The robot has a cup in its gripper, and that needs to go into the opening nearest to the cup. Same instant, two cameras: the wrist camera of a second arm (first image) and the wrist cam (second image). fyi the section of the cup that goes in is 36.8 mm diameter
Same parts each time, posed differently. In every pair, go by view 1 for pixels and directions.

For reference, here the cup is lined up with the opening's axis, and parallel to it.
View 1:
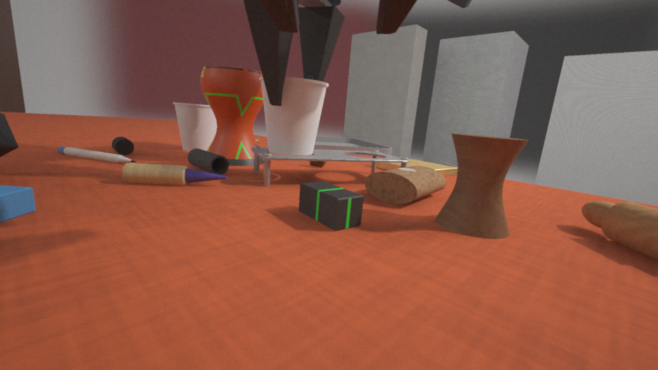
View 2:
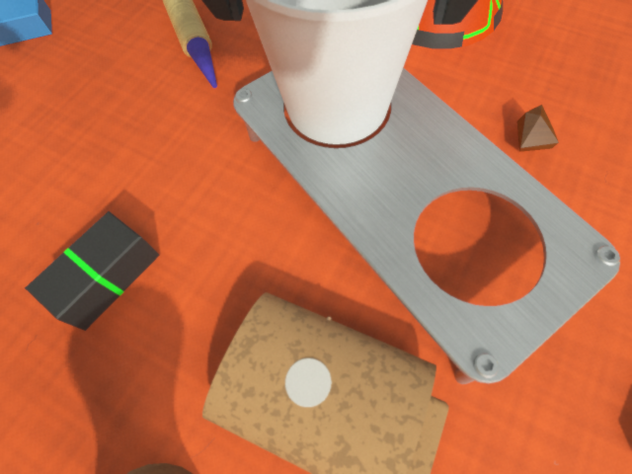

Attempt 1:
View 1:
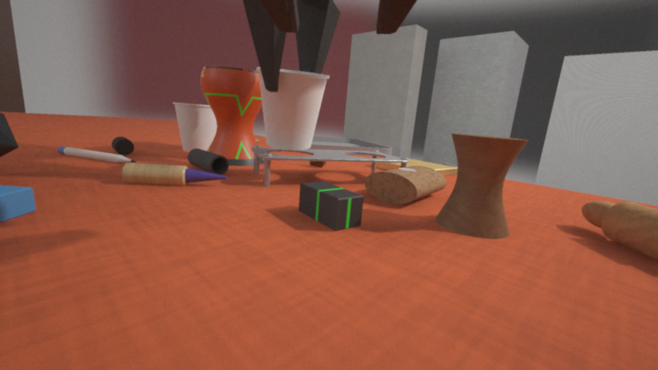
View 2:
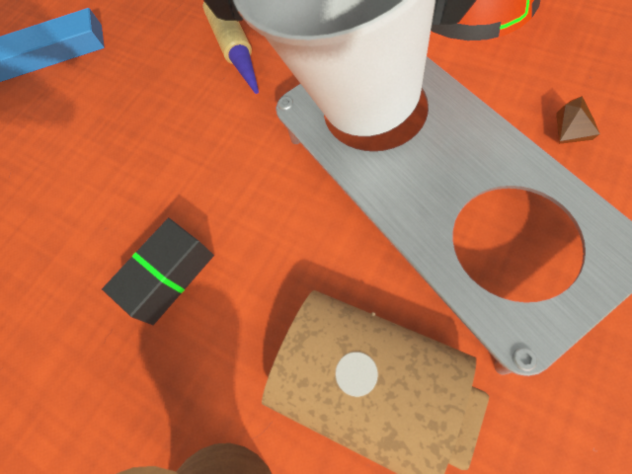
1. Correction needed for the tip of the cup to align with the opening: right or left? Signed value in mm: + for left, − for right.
-2.0
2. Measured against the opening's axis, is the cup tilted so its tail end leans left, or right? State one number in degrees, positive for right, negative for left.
1
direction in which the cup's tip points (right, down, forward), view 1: [-0.11, 0.92, 0.37]
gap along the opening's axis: 7.3 mm
